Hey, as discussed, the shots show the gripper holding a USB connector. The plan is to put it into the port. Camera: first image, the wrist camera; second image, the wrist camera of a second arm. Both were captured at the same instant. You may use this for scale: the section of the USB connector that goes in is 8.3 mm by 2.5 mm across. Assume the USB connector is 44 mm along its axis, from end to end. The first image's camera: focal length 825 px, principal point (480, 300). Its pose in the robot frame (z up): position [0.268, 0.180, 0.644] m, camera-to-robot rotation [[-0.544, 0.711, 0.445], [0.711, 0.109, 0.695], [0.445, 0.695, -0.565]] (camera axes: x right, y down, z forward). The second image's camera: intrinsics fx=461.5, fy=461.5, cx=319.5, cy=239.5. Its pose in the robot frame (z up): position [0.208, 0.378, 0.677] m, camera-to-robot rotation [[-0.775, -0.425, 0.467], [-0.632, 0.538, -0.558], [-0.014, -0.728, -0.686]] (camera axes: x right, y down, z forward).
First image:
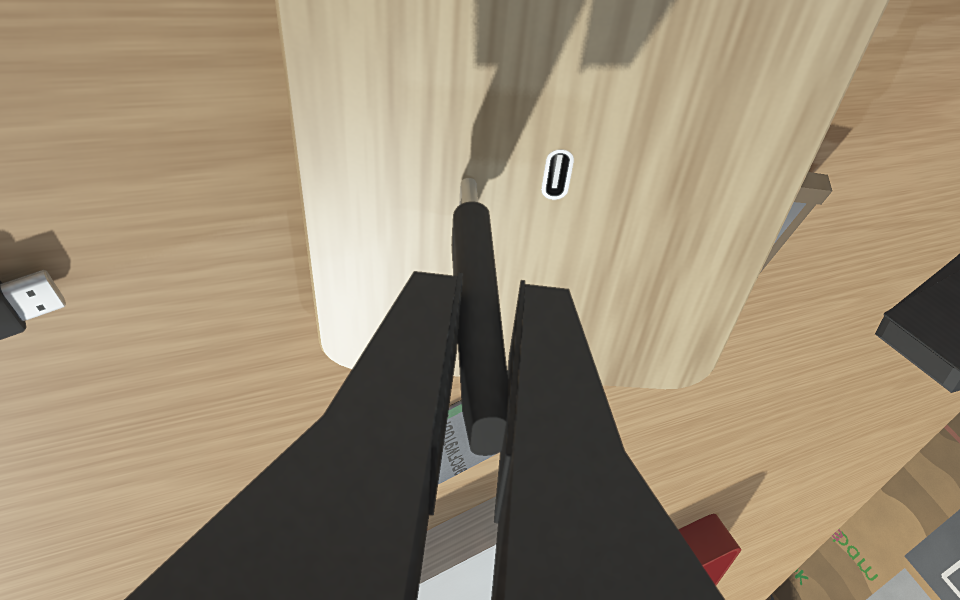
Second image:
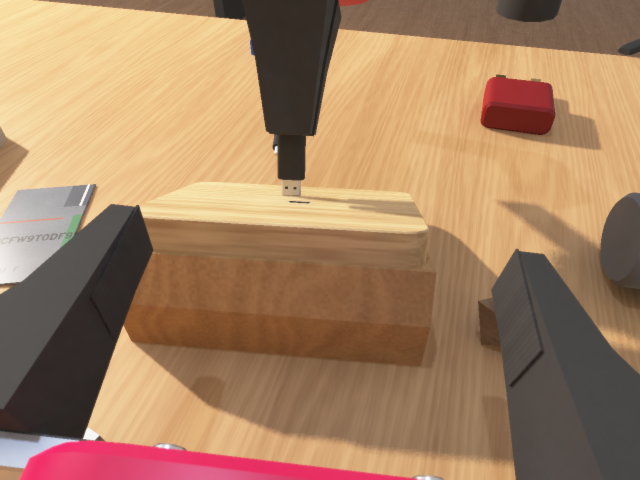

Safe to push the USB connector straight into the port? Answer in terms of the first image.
Not yet. Tilt the USB connector's back end 5.5° left, pivoting on its tip. Move the USB connector 14.1 mm right and 4.2 mm toward the camera. Then guide it straight in.
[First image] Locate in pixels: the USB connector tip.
(467, 196)
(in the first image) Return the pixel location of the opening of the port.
(557, 175)
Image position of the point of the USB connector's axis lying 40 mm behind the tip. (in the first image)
(485, 408)
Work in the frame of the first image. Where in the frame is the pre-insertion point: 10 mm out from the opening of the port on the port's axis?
(559, 219)
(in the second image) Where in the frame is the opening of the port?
(299, 202)
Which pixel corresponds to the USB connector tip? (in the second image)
(291, 195)
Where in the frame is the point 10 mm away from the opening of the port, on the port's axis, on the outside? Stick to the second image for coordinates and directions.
(300, 176)
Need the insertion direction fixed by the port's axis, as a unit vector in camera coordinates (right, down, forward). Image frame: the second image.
[-0.04, 0.96, 0.27]
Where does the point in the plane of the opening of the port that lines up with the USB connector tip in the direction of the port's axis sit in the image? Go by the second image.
(291, 195)
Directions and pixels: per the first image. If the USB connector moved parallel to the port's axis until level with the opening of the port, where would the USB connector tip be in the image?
(467, 195)
